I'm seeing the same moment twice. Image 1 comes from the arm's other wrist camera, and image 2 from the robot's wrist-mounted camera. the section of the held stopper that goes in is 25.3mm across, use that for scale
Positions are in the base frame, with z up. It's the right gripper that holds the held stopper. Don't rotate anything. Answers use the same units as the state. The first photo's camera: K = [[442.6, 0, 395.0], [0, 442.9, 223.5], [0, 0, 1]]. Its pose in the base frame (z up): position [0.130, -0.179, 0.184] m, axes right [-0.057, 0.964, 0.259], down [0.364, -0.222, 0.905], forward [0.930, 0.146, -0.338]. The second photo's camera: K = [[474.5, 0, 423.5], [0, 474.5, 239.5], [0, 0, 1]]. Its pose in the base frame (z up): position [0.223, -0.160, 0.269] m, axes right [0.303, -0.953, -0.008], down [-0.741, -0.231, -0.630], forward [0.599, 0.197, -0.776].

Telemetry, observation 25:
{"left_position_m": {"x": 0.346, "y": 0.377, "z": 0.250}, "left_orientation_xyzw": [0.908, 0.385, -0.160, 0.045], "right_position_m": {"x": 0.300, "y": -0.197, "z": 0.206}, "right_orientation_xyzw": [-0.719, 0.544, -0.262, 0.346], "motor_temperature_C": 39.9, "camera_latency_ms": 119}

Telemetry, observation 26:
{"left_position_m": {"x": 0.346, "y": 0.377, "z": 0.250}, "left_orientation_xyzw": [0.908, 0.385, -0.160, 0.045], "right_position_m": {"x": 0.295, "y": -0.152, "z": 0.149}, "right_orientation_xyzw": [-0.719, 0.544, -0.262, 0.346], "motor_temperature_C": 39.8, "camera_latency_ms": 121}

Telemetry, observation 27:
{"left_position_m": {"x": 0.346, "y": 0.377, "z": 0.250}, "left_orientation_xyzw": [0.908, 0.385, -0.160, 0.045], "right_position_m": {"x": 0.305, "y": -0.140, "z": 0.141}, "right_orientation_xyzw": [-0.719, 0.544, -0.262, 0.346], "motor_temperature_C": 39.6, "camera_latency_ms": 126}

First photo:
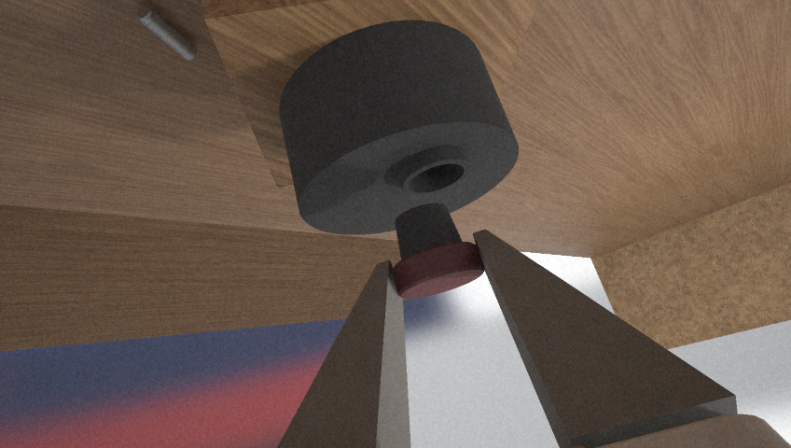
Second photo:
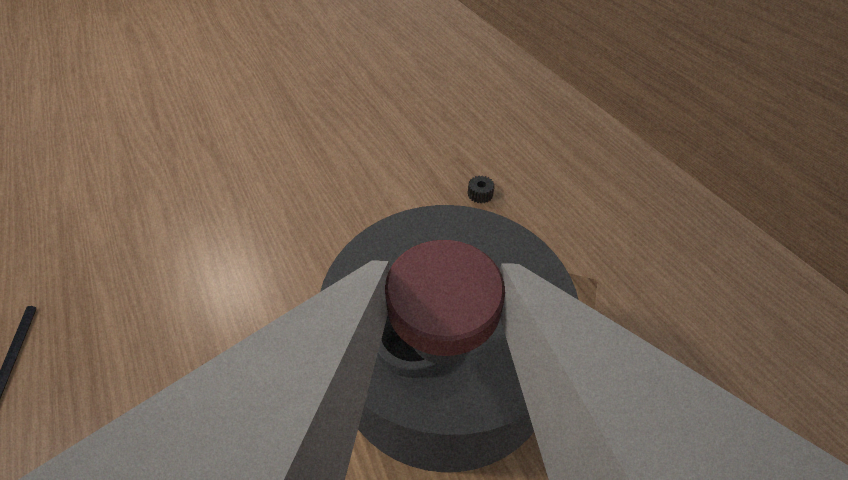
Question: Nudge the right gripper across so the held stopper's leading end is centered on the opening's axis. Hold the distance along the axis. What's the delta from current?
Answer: {"x": 0.007, "y": 0.013, "z": 0.000}
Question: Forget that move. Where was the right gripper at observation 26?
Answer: {"x": 0.295, "y": -0.152, "z": 0.149}
